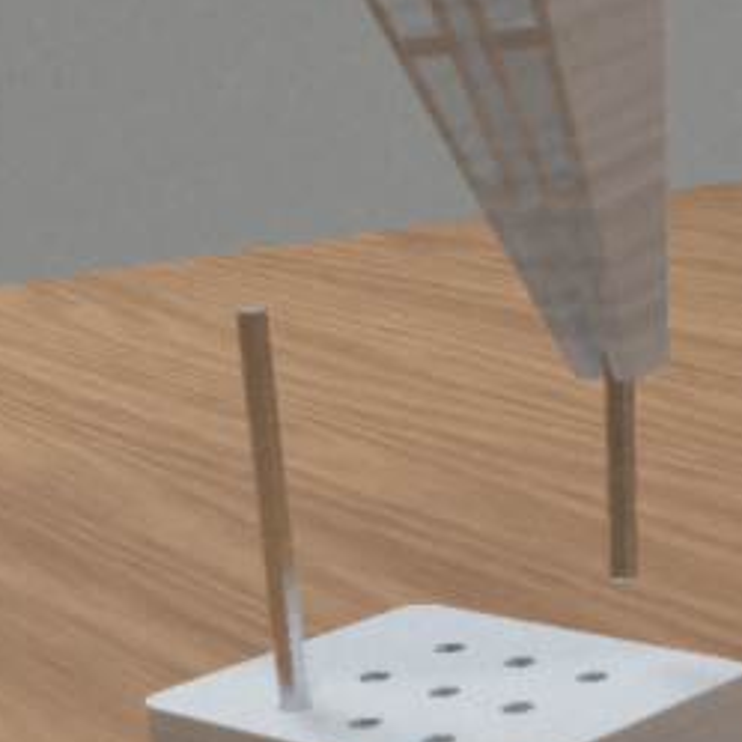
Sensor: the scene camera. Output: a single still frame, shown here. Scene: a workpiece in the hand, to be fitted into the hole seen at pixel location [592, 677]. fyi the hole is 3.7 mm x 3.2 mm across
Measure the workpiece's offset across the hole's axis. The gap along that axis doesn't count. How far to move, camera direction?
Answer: 4.5 mm toward the camera.
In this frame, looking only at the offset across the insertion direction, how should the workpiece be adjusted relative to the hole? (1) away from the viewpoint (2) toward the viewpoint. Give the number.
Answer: 2
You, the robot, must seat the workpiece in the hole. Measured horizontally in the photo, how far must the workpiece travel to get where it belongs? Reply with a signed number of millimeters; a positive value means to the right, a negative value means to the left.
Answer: -3.8 mm
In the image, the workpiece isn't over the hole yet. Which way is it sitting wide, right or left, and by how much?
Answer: Right, 3.8 mm
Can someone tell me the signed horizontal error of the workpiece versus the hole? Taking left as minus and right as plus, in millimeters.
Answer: +3.8 mm
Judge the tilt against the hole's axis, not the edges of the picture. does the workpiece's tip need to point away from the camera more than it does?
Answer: yes
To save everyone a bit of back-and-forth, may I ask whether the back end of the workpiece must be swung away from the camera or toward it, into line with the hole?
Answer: Toward
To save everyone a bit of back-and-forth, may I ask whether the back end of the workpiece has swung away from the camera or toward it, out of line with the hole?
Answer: Away
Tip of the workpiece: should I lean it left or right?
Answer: Right.
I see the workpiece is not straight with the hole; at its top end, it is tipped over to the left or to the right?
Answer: It is tipped to the right.
